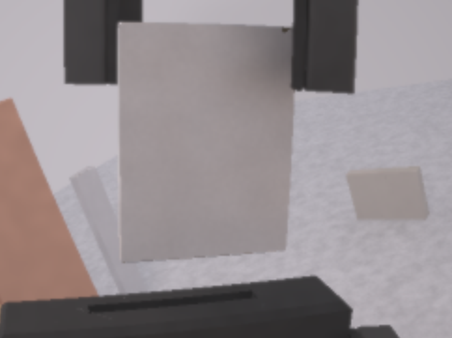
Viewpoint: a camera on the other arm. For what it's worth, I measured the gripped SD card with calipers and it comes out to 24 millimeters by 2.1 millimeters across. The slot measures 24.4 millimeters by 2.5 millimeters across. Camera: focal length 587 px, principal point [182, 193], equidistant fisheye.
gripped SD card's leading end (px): [204, 255]
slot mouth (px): [173, 302]
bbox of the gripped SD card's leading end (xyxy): [119, 246, 285, 263]
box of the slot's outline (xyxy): [87, 290, 257, 313]
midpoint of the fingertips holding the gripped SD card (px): [210, 82]
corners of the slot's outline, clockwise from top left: [87, 305], [252, 290], [257, 297], [89, 313]
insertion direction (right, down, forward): [-0.01, 0.96, 0.27]
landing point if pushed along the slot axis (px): [203, 296]
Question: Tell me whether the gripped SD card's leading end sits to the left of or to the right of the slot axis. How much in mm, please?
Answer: 4.3 mm right
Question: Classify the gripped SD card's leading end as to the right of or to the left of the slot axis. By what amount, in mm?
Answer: 4.3 mm right
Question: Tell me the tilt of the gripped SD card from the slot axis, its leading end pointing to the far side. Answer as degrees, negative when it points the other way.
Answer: -1.1
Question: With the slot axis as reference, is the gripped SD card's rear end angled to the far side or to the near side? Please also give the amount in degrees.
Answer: 1.1 degrees to the far side
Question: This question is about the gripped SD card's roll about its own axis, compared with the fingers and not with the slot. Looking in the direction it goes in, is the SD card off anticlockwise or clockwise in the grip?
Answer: anticlockwise
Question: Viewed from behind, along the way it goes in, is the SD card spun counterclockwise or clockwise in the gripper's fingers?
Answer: counterclockwise
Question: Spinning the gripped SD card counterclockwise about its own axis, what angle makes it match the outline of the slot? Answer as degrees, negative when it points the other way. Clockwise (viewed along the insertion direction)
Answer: 0.1
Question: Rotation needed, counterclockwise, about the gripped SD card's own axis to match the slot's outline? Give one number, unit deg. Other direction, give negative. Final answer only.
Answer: 0.1
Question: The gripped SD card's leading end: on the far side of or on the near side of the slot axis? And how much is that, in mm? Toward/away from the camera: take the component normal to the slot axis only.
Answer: 2.1 mm to the far side
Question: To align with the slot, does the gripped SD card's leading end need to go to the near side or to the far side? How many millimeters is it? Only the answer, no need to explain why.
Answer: 2.1 mm to the near side
